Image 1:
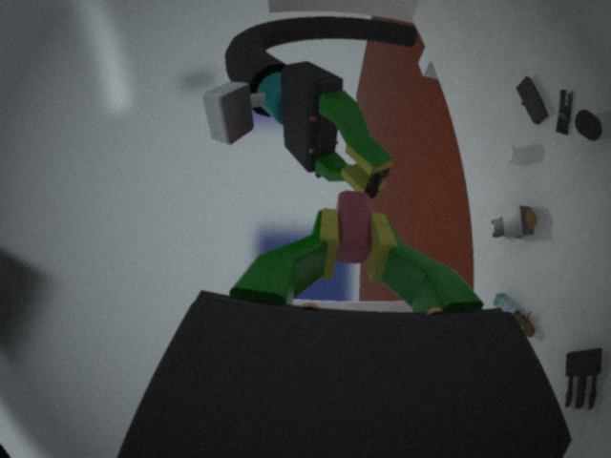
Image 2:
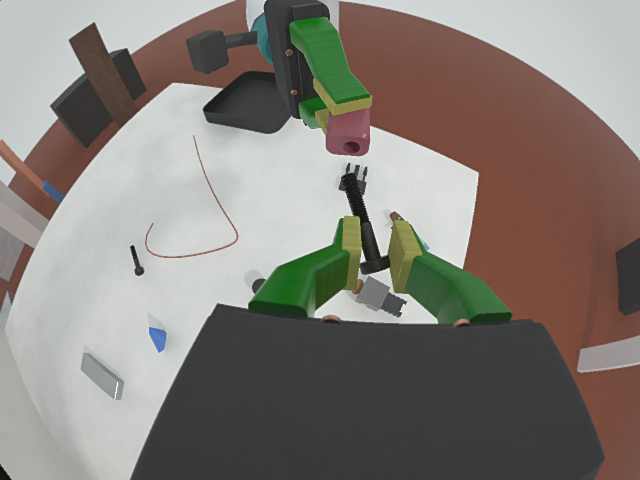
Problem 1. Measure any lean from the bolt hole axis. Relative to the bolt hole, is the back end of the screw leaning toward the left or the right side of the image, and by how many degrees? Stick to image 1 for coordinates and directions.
Toward the right side, 12 degrees

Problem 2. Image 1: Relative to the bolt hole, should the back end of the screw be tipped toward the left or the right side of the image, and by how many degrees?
Toward the left side, 12 degrees

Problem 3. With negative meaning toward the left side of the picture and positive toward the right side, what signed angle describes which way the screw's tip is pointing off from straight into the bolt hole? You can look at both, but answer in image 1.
-12°

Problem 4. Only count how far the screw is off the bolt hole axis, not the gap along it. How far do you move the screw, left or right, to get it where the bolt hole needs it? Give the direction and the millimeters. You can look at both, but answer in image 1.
10.6 mm left

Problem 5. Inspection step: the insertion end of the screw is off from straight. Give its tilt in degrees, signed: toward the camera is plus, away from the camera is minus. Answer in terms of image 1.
25°

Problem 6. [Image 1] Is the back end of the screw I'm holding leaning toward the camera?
No.

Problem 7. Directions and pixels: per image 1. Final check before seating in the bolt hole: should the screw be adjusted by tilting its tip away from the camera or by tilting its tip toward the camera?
It should be adjusted by tilting its tip 25° away from the camera.
